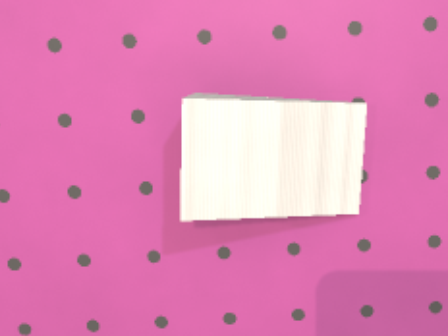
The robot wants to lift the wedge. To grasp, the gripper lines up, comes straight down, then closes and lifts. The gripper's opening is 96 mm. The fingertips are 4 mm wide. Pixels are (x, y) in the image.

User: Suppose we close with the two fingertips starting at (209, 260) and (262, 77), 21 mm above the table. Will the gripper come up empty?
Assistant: No
